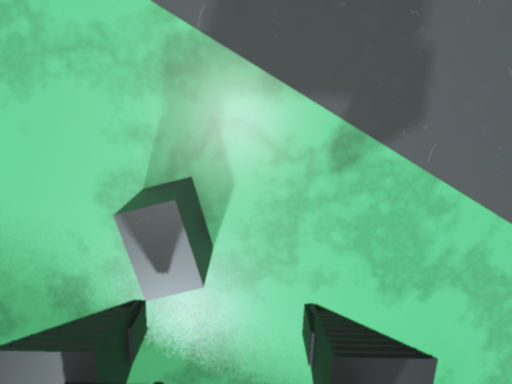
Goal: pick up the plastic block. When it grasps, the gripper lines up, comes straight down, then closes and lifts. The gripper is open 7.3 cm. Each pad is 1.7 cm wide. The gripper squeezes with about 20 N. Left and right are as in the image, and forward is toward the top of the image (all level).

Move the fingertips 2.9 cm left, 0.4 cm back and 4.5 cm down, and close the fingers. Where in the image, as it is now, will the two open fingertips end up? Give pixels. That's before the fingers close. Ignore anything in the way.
[118, 276] and [243, 279]

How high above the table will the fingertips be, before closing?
2.8 cm

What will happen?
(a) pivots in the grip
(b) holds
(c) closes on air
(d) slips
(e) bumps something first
b

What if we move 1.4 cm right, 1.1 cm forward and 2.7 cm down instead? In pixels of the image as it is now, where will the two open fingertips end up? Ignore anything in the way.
[185, 267] and [322, 270]

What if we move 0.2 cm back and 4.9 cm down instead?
[170, 270] and [291, 272]

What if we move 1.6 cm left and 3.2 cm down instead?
[134, 281] and [266, 283]

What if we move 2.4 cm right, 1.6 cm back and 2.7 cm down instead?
[206, 311] and [338, 314]

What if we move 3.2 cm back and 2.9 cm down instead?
[165, 334] and [294, 336]

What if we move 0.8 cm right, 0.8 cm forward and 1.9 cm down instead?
[171, 278] and [313, 281]
